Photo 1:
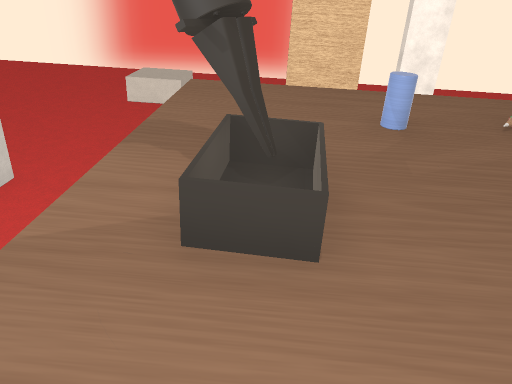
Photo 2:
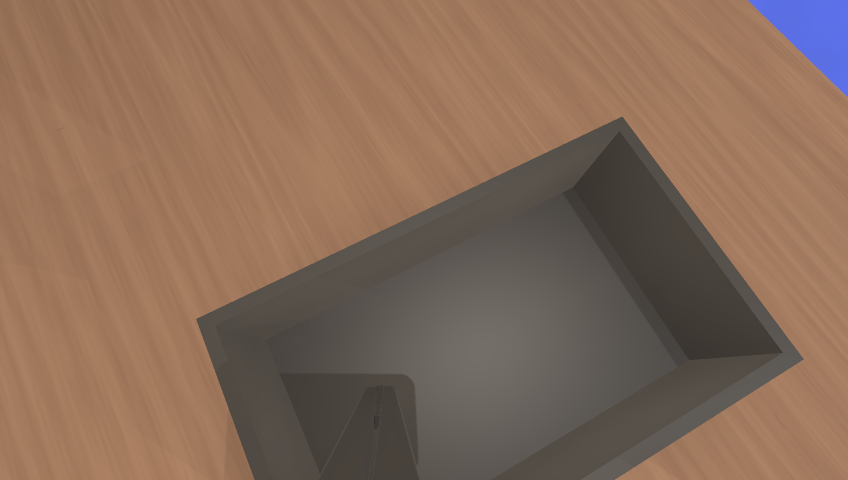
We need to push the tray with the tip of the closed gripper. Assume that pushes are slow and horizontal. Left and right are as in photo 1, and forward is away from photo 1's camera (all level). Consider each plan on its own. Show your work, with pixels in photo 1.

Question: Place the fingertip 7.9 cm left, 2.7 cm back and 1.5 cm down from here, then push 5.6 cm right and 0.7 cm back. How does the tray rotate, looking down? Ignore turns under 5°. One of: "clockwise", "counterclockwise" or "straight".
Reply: Center of mass: (263, 181)
Path: (171, 182) to (243, 190)
Looking along the push, its line passes 0.1 cm right of the center of mass.
That leaves almost no lever to turn it.
Answer: straight

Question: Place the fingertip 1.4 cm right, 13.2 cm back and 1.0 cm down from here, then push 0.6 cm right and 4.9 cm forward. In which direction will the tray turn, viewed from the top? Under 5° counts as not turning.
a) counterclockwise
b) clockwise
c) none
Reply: Center of mass: (263, 181)
Path: (306, 264) to (307, 219)
Looking along the push, its line passes 3.4 cm right of the center of mass.
Pushing on the right turns it counterclockwise.
Answer: a

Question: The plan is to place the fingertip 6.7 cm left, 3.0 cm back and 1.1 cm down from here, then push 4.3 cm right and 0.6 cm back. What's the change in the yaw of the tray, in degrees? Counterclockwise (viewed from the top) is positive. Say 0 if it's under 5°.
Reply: Center of mass: (263, 181)
Path: (185, 179) to (241, 185)
Looking along the push, its line passes 0.2 cm right of the center of mass.
That leaves almost no lever to turn it.
Answer: 0

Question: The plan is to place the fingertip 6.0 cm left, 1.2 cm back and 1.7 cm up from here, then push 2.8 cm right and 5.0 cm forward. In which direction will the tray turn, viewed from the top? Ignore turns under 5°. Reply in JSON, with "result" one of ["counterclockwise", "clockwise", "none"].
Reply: Center of mass: (263, 181)
Path: (197, 138) to (236, 121)
Looking along the push, its line passes 5.7 cm left of the center of mass.
Pushing on the left turns it clockwise.
Answer: {"result": "clockwise"}

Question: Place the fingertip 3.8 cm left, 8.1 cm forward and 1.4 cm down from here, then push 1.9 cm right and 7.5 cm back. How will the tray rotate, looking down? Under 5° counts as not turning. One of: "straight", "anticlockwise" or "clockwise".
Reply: Center of mass: (263, 181)
Path: (232, 138) to (249, 168)
The line of the push goes through the center of mass.
That leaves almost no lever to turn it.
Answer: straight

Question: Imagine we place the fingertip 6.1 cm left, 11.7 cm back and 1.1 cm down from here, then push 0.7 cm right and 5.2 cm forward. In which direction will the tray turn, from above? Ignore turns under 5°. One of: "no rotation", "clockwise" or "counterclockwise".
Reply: Center of mass: (263, 181)
Path: (172, 244) to (196, 202)
Looking along the push, its line passes 4.2 cm left of the center of mass.
Pushing on the left turns it clockwise.
Answer: clockwise

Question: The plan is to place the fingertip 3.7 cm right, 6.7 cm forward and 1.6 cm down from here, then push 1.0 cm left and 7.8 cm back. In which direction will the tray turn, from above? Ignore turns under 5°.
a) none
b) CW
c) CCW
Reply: Center of mass: (263, 181)
Path: (306, 148) to (304, 181)
Looking along the push, its line passes 3.1 cm left of the center of mass.
Pushing on the left turns it clockwise.
Answer: b

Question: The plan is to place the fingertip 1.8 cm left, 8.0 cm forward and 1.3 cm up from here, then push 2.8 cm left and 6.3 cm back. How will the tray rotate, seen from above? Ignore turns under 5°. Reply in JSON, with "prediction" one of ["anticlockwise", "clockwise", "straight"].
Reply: Center of mass: (263, 181)
Path: (252, 113) to (218, 131)
Looking along the push, its line passes 5.7 cm right of the center of mass.
Pushing on the right turns it counterclockwise.
Answer: {"prediction": "anticlockwise"}
